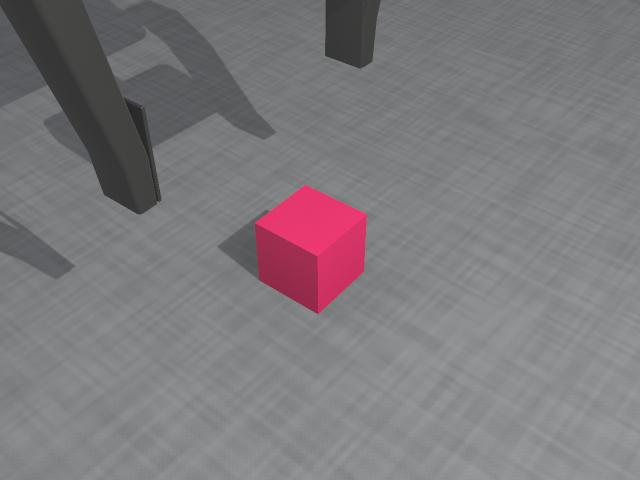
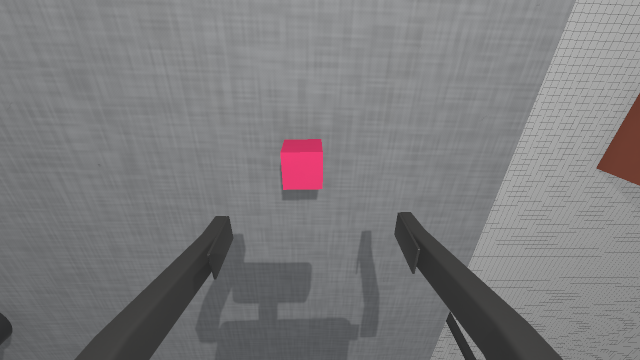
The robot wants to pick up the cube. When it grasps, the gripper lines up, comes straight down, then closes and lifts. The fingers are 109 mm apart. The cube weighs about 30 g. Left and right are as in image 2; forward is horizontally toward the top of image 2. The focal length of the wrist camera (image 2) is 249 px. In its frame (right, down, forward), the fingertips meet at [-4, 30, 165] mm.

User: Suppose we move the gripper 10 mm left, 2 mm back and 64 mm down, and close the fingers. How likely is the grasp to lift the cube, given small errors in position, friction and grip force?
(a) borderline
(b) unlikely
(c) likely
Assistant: c

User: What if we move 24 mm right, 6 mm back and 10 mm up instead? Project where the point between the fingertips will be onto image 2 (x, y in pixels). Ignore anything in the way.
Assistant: [352, 241]

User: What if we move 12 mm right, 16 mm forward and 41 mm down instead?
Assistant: [328, 176]

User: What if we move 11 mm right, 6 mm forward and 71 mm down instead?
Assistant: [325, 171]

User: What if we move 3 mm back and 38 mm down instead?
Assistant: [313, 199]

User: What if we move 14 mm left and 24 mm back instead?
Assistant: [294, 253]

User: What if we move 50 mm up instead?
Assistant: [315, 289]

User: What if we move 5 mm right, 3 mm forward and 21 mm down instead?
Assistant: [320, 204]
